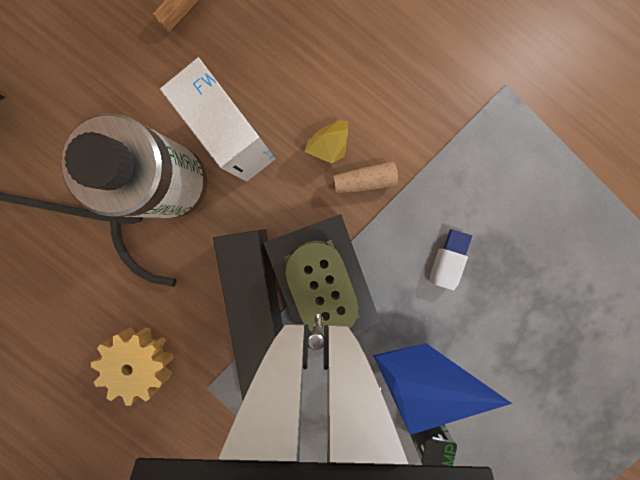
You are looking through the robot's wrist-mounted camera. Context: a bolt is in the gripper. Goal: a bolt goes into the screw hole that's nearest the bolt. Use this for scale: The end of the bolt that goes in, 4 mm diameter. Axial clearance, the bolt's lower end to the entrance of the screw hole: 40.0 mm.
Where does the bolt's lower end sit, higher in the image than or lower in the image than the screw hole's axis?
Higher
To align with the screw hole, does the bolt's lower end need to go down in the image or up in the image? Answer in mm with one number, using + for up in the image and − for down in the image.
-2
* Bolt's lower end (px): (318, 318)
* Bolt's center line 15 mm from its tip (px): (317, 330)
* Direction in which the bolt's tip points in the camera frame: [0.05, -0.09, 0.99]
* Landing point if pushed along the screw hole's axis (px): (319, 296)
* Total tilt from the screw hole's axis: 2°
